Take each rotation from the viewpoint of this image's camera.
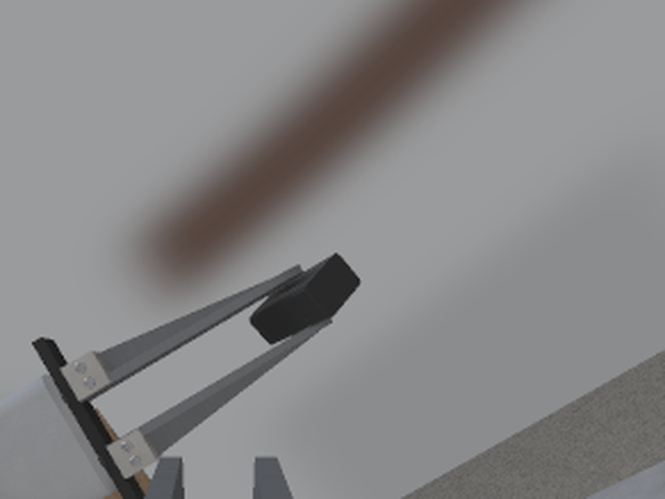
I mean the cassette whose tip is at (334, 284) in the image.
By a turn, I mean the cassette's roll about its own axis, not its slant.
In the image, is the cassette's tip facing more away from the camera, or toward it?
toward
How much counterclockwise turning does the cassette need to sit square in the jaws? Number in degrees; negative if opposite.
-16
